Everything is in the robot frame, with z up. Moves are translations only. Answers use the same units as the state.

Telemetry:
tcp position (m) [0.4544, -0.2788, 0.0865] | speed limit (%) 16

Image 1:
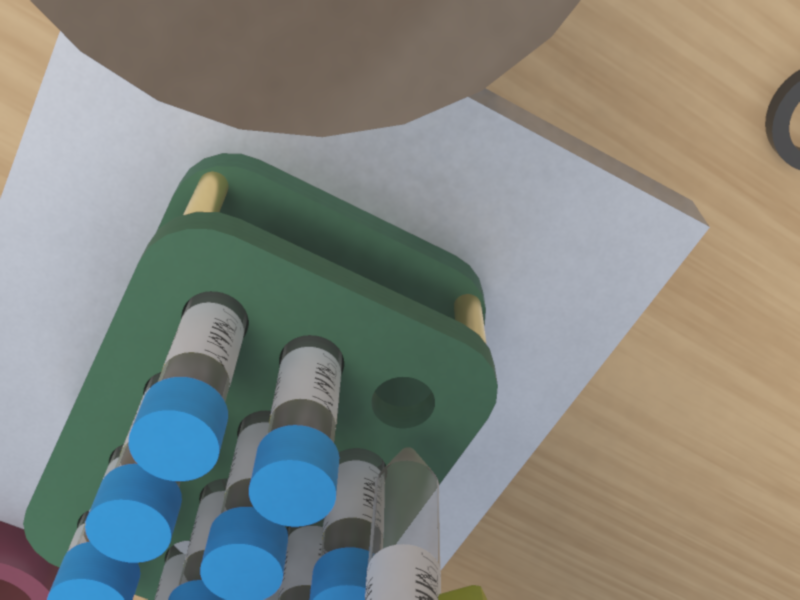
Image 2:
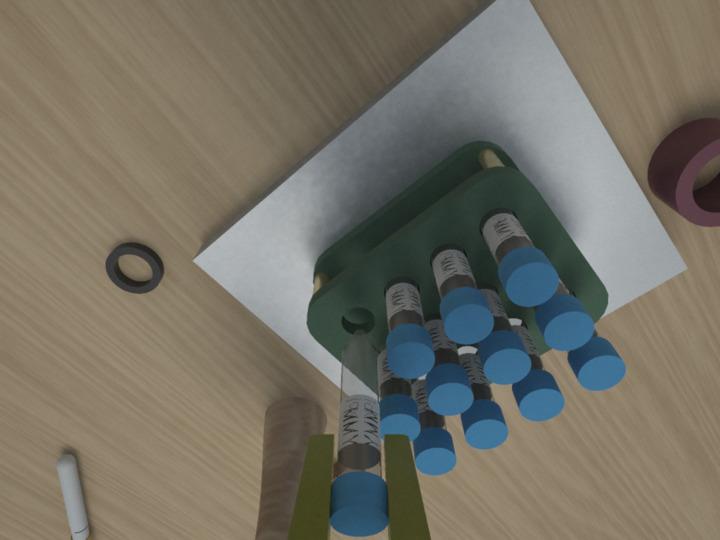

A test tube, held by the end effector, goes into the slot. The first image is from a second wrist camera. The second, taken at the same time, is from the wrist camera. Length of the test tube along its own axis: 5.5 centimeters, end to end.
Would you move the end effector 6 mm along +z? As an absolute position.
[0.4544, -0.2788, 0.0925]
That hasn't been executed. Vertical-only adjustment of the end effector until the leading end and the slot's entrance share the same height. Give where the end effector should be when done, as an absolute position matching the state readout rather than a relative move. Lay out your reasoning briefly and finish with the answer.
Now at [0.4544, -0.2788, 0.0865]
Move by [0.0000, 0.0000, -0.0093]
x: 0.4544 + 0.0000 = 0.4544
y: -0.2788 + 0.0000 = -0.2788
z: 0.0865 - 0.0093 = 0.0772
Answer: [0.4544, -0.2788, 0.0772]
